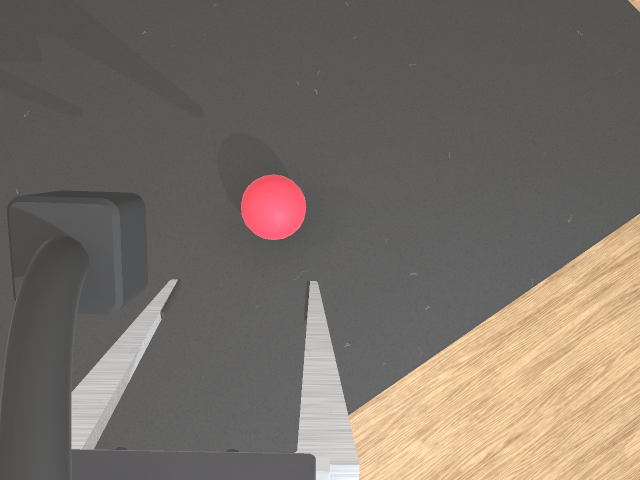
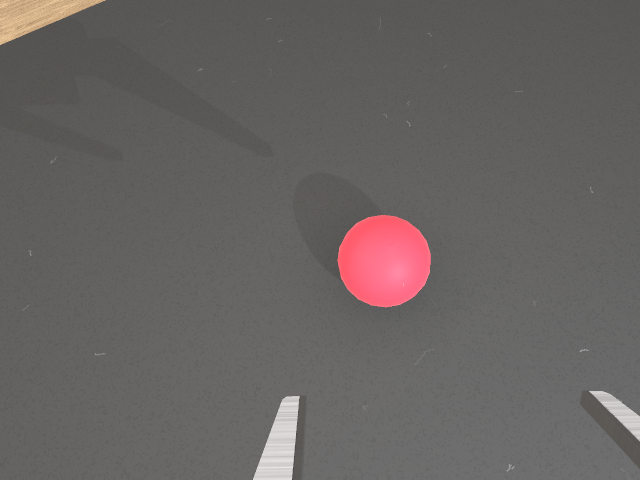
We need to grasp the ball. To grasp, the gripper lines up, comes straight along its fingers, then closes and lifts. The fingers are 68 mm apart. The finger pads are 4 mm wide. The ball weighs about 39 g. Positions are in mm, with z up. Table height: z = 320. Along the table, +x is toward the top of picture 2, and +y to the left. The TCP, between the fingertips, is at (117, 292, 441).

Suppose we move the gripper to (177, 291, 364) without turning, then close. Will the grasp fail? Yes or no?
Yes

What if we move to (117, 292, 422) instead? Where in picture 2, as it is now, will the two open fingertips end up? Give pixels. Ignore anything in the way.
(310, 403) and (543, 399)

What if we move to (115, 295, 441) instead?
(292, 409) and (567, 405)
